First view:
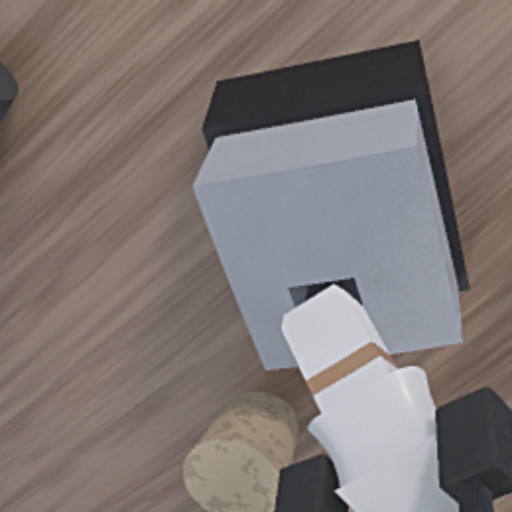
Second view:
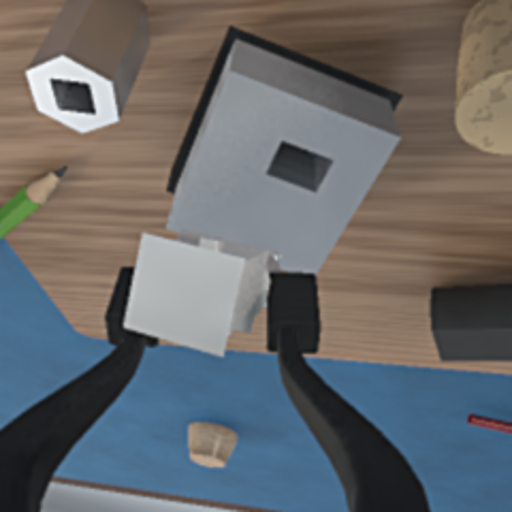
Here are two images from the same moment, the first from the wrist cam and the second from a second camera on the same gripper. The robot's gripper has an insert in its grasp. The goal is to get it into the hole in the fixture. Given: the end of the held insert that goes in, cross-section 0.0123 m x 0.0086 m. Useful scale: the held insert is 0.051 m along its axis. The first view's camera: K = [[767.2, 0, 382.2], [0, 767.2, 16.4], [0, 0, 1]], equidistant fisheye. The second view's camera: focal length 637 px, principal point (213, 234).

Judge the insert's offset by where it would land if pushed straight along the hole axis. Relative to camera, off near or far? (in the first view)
Near
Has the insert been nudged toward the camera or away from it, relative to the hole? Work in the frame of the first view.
Toward it
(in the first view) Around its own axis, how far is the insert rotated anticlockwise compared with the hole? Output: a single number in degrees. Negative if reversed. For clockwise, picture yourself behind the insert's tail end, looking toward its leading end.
14
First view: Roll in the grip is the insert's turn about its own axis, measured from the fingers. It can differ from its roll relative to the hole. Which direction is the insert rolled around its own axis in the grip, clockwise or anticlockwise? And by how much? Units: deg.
clockwise, 11 degrees
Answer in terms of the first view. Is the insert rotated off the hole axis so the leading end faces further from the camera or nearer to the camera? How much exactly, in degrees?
nearer, 18 degrees
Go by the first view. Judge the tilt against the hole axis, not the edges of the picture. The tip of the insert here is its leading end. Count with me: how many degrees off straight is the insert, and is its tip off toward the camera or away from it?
18 degrees, toward the camera.
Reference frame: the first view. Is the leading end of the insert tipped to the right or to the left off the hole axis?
left
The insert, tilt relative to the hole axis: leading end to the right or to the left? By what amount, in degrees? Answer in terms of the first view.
left, 30 degrees
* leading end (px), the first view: (317, 306)
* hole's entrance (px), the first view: (327, 302)
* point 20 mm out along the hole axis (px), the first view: (318, 367)
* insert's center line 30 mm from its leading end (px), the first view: (397, 457)
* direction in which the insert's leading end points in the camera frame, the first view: [-0.44, -0.56, 0.70]
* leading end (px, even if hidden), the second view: (253, 264)
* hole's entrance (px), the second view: (299, 167)
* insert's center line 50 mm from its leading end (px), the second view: (184, 293)
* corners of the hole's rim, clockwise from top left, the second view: (281, 140), (334, 160), (316, 192), (265, 173)
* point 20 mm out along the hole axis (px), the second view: (300, 211)
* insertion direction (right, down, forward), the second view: [0.09, -0.59, 0.80]
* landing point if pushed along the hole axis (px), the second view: (257, 211)
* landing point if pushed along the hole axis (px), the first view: (328, 234)
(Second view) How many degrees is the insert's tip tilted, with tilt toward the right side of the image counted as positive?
10°
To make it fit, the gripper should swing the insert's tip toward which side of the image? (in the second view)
Left
